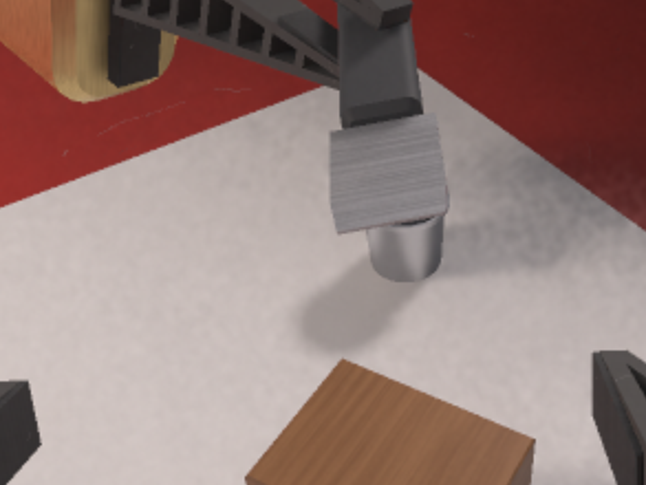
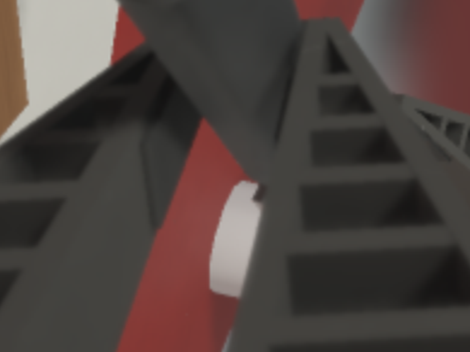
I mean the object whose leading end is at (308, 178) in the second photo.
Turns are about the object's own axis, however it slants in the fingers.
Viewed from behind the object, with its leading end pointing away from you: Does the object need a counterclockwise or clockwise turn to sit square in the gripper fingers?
Counterclockwise

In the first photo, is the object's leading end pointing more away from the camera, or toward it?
Toward

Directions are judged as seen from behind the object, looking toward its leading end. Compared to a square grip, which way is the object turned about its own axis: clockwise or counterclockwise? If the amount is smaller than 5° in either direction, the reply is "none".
Clockwise

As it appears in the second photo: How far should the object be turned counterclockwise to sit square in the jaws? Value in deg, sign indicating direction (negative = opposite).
+24
